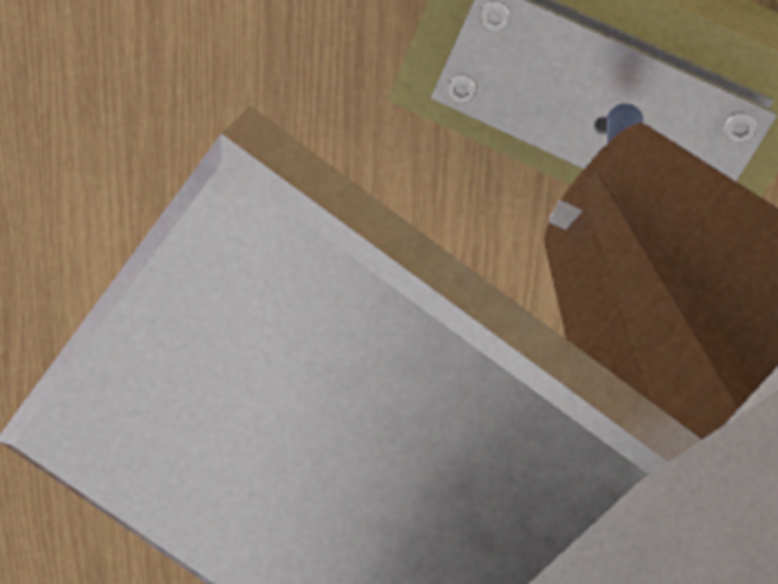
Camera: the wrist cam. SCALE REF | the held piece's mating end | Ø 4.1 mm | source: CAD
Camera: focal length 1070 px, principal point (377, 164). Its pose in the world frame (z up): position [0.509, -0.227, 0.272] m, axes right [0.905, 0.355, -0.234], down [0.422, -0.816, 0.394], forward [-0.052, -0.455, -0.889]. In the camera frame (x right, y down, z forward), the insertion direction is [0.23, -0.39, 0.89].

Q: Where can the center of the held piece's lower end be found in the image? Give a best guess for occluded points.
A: (624, 111)
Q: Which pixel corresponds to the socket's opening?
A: (603, 125)
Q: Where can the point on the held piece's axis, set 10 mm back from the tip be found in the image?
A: (625, 122)
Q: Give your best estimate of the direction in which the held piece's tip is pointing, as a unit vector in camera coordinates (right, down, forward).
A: [0.20, -0.28, 0.94]
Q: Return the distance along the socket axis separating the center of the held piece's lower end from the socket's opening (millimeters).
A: 8.1 mm
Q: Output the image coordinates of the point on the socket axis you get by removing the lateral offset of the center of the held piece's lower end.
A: (601, 139)
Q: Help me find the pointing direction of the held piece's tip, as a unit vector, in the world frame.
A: [0.02, -0.13, -0.99]
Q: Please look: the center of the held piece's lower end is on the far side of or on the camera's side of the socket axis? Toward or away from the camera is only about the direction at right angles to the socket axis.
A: camera's side
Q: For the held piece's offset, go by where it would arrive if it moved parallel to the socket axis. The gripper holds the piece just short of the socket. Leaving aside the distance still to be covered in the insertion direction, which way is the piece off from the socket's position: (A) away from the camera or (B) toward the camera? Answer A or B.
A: B
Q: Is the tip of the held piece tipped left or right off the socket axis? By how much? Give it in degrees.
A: left, 2°
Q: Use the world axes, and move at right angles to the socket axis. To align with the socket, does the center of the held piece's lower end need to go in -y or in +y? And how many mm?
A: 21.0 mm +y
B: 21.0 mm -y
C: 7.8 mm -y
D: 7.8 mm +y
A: C
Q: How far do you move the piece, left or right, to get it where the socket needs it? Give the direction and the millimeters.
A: 4.0 mm left
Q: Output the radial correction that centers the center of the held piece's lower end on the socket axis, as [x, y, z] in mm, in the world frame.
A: [-1.3, -7.8, 0.0]
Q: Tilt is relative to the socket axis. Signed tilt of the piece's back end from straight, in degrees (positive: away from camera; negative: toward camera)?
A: -7°
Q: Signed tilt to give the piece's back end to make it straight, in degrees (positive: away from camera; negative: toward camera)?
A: +7°
